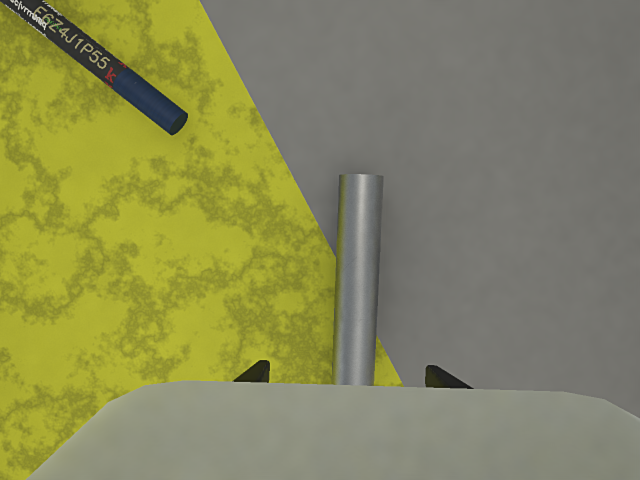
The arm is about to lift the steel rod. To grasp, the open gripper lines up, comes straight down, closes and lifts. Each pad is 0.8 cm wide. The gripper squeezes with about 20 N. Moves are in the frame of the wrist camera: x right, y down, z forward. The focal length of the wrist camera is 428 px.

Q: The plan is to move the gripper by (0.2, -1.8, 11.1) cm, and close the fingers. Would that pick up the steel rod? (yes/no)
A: yes

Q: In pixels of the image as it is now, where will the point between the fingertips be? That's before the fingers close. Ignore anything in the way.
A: (339, 286)

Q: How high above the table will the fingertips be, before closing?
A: 0.7 cm

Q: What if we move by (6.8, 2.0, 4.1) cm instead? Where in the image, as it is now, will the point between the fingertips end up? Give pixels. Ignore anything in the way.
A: (495, 389)

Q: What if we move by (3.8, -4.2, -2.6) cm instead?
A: (486, 253)

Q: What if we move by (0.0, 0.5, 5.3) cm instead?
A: (340, 348)

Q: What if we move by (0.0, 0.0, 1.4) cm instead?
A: (345, 361)
